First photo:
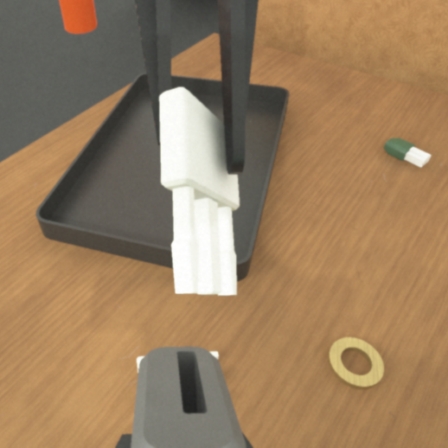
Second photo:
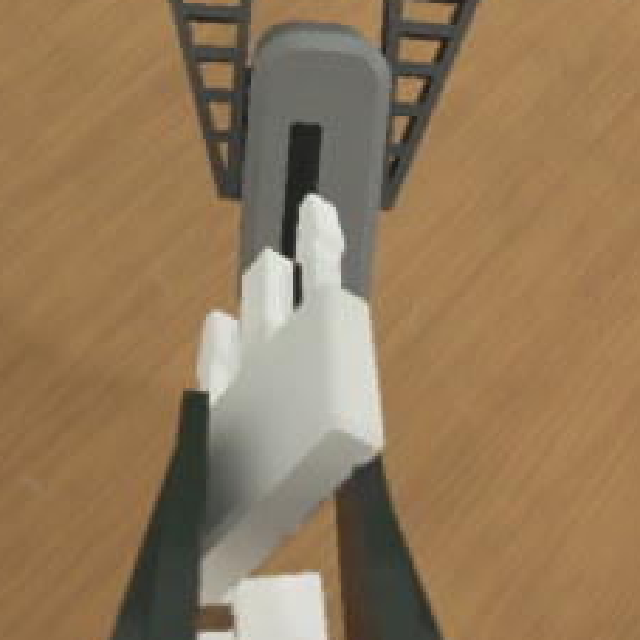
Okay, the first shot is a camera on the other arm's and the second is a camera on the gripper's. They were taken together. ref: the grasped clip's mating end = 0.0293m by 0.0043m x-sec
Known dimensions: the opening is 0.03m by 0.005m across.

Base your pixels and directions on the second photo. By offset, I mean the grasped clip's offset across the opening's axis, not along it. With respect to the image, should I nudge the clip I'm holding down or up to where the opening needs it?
up

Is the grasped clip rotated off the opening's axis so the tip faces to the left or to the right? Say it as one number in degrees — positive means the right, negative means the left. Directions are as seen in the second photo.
+2

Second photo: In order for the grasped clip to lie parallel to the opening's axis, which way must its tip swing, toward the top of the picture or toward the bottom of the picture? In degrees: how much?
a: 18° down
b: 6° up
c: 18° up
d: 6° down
a

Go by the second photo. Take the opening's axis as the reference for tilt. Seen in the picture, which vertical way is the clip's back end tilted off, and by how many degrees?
Down, 18°

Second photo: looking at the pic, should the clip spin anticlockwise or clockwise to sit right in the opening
anticlockwise

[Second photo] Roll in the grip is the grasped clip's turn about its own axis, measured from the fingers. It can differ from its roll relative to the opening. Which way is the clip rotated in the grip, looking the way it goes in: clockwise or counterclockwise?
clockwise

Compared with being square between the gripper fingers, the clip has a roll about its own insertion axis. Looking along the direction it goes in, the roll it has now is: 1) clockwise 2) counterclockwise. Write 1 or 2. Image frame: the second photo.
1
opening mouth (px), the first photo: [189, 377]
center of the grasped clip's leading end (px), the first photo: [209, 294]
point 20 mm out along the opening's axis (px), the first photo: [189, 295]
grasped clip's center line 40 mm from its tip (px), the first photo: [201, 138]
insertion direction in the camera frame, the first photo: [0.02, 1.00, 0.08]
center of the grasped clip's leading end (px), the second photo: [267, 266]
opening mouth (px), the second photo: [298, 218]
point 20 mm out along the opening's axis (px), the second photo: [304, 254]
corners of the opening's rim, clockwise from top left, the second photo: [290, 121], [322, 123], [307, 310], [275, 308]
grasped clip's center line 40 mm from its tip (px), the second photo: [267, 479]
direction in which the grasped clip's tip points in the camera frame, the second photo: [-0.08, -0.56, 0.82]
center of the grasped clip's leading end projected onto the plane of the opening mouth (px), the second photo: [265, 229]
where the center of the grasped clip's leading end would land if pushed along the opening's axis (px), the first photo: [209, 372]
